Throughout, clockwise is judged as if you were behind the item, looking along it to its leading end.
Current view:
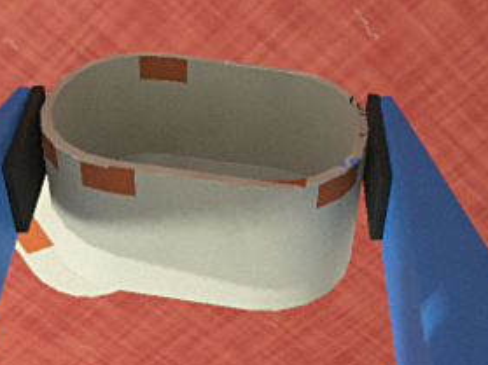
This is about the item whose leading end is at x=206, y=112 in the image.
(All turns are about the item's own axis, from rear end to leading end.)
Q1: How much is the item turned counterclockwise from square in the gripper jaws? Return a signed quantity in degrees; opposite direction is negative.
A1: 9
